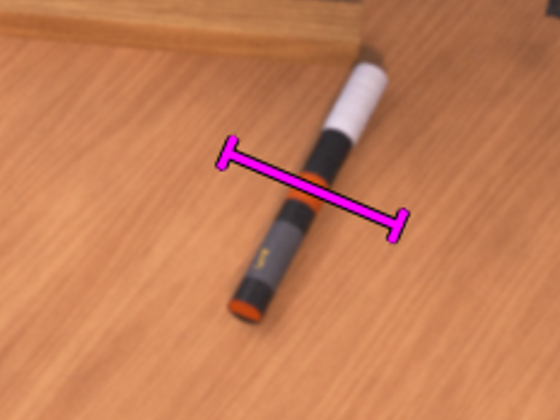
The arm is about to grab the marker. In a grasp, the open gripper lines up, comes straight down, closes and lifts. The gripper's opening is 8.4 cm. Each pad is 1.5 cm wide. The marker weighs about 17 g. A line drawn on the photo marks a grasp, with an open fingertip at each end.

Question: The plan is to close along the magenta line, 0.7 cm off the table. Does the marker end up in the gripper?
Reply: Yes.
